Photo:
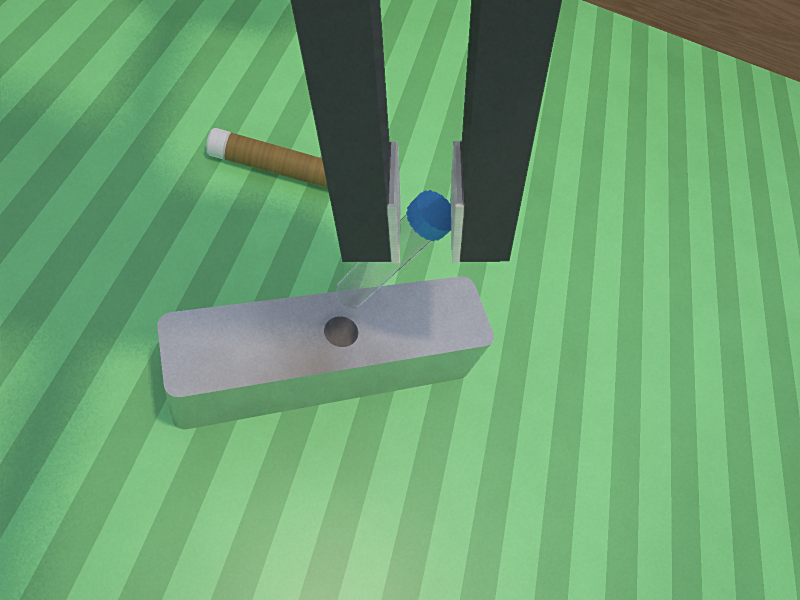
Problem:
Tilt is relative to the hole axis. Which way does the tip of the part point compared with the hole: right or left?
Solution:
Left

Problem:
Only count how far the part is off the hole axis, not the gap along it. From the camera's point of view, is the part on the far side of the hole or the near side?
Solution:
The far side

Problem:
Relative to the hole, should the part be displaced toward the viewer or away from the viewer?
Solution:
Toward the viewer
